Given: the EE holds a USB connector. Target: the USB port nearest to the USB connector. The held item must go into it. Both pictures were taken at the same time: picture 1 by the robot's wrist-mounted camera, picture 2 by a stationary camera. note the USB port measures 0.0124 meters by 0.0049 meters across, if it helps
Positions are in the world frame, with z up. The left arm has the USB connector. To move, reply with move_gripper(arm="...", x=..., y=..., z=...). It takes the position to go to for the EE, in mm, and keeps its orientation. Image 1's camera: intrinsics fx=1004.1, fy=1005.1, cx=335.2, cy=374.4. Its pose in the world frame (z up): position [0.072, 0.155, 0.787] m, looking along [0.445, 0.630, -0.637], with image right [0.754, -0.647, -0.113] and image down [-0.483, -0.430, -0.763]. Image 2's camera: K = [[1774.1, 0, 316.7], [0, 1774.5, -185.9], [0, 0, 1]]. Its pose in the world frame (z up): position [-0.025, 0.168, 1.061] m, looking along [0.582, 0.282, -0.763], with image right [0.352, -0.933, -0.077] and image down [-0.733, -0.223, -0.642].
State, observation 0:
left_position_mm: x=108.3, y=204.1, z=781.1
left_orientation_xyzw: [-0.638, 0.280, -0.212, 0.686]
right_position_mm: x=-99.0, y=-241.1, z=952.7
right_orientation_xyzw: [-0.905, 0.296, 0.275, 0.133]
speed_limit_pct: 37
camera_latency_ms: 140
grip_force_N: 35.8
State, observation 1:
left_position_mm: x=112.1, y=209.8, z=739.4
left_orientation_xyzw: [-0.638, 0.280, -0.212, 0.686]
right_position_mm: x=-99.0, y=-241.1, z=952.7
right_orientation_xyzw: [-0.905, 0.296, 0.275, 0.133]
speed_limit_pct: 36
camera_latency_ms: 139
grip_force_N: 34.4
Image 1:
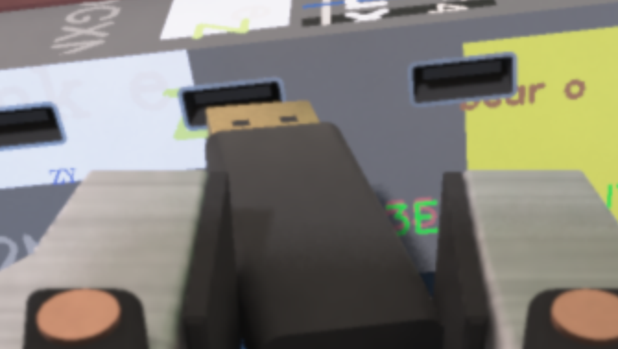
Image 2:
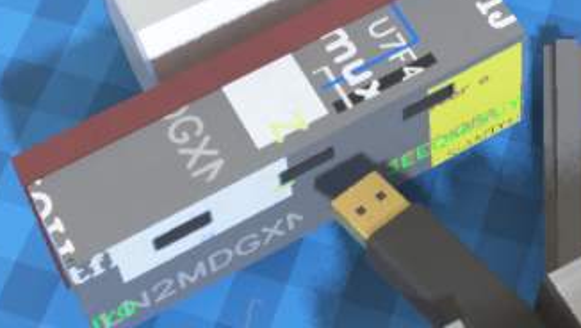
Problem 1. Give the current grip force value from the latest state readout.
34.4 N
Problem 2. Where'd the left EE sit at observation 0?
x=108.3, y=204.1, z=781.1
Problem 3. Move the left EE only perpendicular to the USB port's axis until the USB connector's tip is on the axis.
move_gripper(arm="left", x=108.8, y=212.7, z=736.8)
